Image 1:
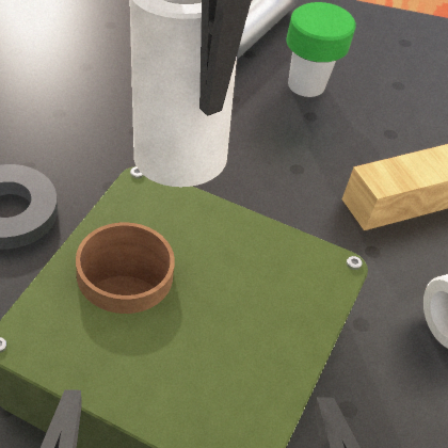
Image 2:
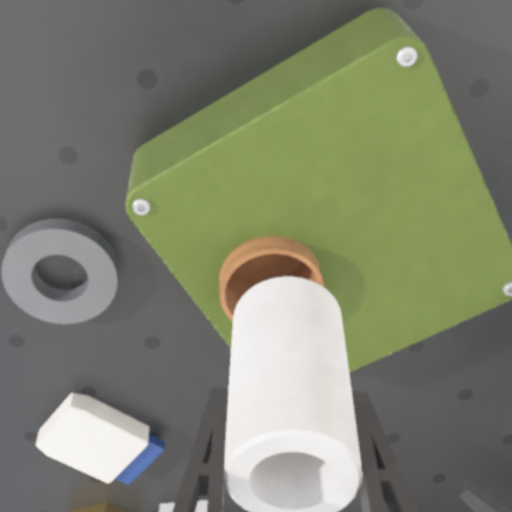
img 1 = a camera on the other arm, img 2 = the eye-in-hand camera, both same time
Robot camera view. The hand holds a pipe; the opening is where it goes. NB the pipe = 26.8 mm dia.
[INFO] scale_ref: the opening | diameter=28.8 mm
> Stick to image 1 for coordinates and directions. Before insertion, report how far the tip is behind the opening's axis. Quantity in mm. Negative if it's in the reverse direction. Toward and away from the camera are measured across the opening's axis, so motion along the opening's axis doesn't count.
9.7
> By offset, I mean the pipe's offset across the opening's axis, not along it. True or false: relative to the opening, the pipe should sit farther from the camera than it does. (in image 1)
False
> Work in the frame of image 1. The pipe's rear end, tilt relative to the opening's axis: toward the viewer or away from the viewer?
Away
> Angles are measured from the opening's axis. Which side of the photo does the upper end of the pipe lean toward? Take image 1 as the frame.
The left.
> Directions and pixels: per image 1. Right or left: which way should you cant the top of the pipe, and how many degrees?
Right, 3 degrees
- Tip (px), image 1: (180, 156)
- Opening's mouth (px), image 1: (125, 259)
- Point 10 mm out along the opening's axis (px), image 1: (125, 238)
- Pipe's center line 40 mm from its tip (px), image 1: (184, 27)
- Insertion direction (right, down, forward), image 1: [-0.03, 0.60, 0.80]
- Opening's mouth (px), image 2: (271, 293)
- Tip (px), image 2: (287, 321)
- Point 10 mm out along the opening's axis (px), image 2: (274, 313)
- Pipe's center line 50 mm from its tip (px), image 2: (292, 479)
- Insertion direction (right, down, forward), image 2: [-0.03, -0.57, 0.82]
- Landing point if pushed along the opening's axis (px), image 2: (273, 244)
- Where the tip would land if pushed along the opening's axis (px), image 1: (171, 239)
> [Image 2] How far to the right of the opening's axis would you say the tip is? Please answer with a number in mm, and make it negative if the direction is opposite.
2.9
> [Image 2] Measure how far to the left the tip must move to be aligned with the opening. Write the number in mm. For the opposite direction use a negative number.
2.9
